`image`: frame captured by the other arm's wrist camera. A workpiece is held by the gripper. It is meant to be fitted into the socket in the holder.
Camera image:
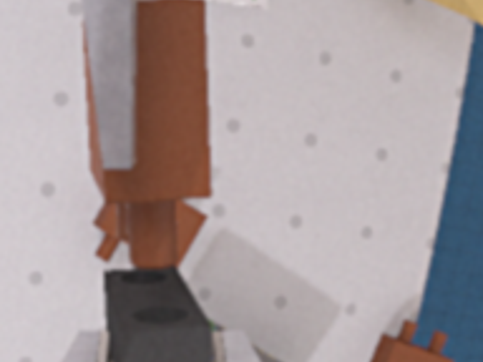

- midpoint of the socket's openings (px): (151, 294)
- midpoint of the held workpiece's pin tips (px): (145, 250)
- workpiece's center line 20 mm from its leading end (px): (141, 146)
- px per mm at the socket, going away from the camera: 1.5
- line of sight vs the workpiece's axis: 78°
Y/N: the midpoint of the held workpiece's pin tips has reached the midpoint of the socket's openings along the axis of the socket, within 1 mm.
no
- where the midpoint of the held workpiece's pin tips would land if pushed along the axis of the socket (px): (147, 290)
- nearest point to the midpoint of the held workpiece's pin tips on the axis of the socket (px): (150, 253)
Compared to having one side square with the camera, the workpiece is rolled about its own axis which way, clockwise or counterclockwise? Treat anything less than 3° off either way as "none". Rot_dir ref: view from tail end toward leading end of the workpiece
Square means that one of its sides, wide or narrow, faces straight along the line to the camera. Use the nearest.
counterclockwise
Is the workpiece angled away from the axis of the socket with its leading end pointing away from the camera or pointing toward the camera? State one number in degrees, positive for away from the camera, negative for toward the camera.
-2
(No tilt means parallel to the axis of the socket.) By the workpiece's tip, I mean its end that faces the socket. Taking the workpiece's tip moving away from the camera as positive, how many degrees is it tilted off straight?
-2°
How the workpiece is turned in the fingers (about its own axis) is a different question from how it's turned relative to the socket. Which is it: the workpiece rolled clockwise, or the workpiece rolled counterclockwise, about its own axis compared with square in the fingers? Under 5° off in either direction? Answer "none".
counterclockwise
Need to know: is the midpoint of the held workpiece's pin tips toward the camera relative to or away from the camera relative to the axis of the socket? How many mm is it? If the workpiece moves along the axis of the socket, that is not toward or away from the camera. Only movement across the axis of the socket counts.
2.8 mm away
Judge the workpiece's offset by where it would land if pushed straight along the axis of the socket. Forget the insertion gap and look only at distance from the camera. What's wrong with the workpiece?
Too far from the camera.
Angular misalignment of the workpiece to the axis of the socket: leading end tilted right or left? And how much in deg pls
1° right
